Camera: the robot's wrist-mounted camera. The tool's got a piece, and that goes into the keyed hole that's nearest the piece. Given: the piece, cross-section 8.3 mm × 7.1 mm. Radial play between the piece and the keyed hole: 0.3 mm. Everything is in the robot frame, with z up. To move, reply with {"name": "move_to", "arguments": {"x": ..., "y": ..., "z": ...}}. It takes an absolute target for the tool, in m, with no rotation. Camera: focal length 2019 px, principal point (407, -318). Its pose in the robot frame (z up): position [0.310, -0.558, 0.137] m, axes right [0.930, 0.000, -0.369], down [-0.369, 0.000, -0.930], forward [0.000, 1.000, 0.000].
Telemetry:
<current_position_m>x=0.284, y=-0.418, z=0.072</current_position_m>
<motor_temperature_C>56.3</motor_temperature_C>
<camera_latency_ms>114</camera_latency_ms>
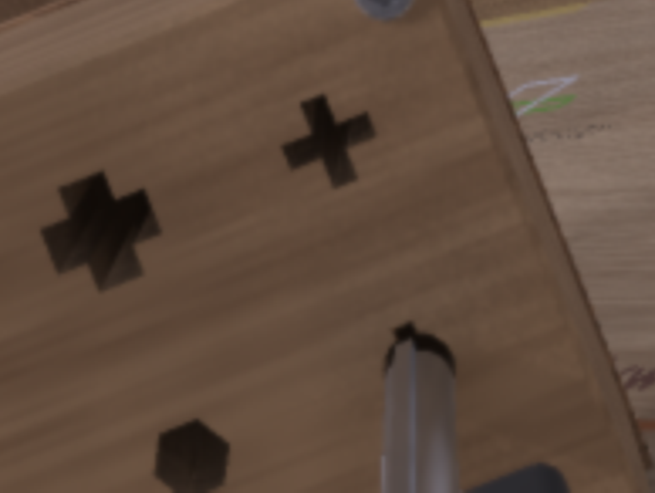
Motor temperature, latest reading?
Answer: 56.3 C
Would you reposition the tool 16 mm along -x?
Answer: {"name": "move_to", "arguments": {"x": 0.268, "y": -0.418, "z": 0.072}}
